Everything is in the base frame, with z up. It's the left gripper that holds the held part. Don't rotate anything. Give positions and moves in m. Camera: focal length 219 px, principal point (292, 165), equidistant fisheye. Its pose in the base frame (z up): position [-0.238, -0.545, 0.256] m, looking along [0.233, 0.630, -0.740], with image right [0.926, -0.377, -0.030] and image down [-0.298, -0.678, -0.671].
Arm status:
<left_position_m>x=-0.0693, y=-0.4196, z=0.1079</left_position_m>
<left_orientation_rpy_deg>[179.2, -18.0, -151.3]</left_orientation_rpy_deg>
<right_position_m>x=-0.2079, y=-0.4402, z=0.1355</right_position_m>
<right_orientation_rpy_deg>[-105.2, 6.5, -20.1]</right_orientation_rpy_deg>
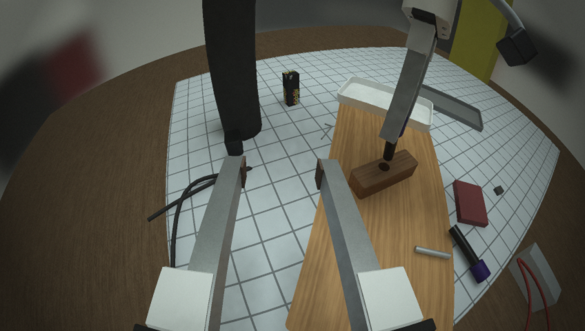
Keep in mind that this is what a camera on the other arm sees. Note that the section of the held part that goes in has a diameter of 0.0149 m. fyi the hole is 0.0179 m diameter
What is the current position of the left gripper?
x=-0.0693, y=-0.4196, z=0.1079
